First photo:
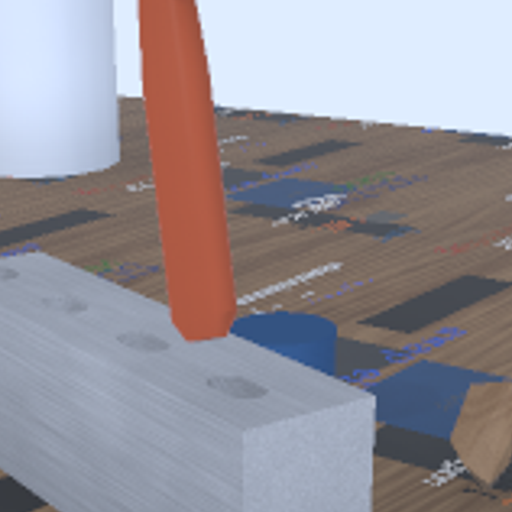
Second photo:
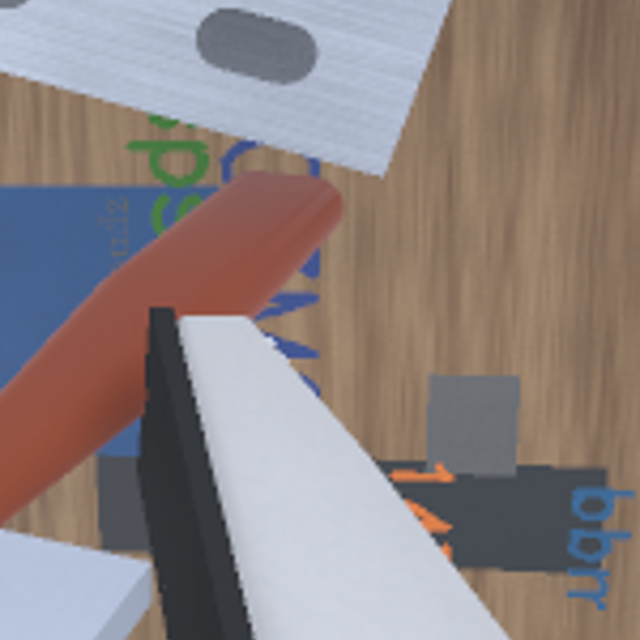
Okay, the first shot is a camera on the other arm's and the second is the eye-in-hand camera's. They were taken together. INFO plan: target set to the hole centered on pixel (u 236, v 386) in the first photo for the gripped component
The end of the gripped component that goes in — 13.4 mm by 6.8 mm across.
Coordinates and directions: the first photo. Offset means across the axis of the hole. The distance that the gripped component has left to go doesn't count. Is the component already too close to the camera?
Yes
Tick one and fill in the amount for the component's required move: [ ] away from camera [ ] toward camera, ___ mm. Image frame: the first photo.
Away from camera, 12.4 mm
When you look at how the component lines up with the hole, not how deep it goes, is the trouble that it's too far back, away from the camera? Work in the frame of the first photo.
No
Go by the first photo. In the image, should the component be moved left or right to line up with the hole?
Right
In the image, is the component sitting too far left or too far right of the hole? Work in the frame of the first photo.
Left
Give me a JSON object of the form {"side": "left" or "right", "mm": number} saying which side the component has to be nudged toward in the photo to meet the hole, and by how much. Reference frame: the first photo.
{"side": "right", "mm": 5.4}
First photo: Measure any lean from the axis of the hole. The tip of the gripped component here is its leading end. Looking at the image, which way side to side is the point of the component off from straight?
Right
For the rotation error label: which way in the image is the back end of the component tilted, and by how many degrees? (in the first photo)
Left, 6°
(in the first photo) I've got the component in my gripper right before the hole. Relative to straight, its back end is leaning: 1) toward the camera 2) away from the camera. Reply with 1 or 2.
2
